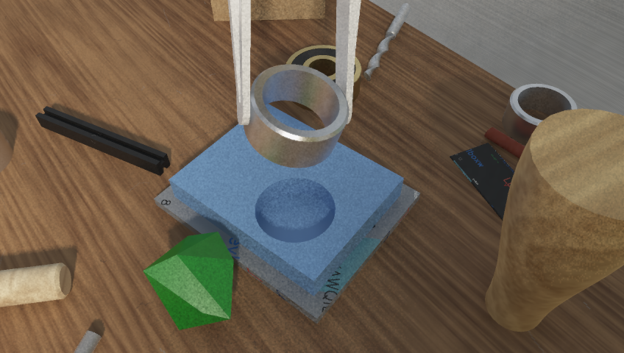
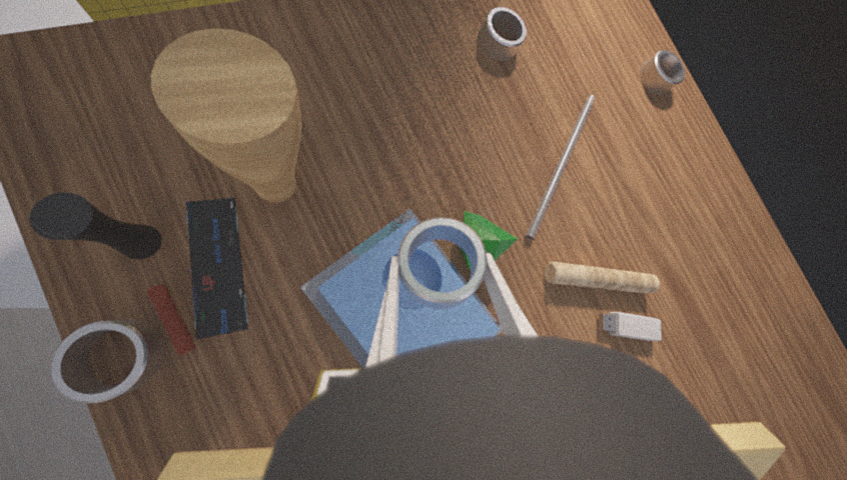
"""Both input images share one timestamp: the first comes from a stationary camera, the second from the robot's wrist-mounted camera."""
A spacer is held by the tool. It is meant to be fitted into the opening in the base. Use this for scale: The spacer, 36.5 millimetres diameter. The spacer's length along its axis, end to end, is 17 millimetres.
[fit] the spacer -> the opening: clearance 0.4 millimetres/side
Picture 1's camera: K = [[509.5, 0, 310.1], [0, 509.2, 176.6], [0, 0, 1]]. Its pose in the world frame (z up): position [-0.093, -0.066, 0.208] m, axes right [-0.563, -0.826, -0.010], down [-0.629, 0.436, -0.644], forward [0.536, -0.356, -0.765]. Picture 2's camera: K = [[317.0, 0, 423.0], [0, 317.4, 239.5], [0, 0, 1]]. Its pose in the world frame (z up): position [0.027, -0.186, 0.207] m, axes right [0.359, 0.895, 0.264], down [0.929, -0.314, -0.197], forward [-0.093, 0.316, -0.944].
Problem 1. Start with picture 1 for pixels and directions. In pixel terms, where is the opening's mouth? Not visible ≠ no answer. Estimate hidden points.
(295, 208)

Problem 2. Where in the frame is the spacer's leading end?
(290, 128)

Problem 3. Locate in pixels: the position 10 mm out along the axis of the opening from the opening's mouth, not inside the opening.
(294, 195)

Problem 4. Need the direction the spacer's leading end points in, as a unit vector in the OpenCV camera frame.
[-0.26, 0.54, 0.80]

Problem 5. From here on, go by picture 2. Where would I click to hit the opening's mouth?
(413, 278)

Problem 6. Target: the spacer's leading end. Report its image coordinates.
(439, 268)

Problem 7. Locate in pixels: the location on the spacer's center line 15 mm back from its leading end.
(442, 258)

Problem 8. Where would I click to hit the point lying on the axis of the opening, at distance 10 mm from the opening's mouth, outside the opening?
(417, 277)

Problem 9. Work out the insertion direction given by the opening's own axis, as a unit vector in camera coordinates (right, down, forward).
[-0.26, 0.20, 0.94]

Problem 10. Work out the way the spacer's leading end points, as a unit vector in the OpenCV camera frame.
[-0.02, 0.35, 0.94]

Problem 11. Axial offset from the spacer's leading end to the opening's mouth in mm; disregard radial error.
52 mm

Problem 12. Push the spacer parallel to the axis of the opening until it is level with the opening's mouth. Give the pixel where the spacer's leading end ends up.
(413, 278)

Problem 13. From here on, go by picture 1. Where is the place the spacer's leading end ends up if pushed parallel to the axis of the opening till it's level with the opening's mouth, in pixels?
(295, 209)

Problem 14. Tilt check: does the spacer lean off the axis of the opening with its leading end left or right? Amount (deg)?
left, 15.0°

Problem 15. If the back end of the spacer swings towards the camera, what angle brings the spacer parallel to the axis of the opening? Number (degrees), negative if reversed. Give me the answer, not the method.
-6.8

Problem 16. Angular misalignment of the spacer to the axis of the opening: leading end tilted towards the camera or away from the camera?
away
